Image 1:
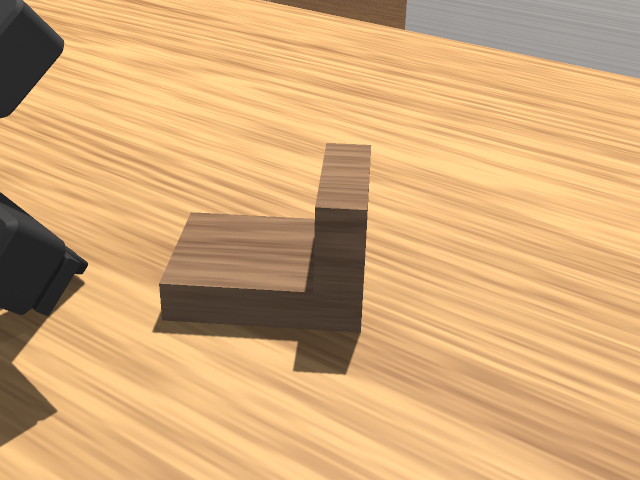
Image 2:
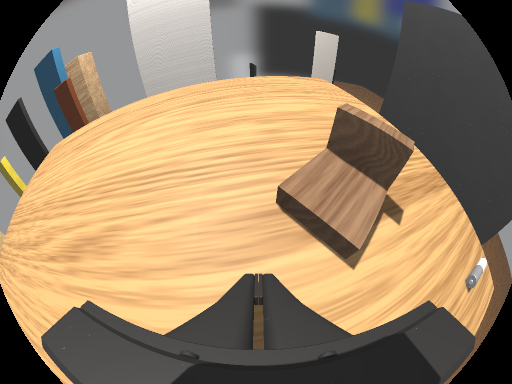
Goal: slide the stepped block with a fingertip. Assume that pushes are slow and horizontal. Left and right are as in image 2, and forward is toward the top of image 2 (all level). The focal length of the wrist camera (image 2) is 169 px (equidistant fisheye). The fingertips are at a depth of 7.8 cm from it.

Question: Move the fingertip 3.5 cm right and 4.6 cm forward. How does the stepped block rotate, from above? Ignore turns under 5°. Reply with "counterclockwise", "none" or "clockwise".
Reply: clockwise

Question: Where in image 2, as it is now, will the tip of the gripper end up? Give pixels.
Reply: (311, 202)

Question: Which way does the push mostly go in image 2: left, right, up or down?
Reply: up

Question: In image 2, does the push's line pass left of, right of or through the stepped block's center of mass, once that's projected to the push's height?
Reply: Left of it
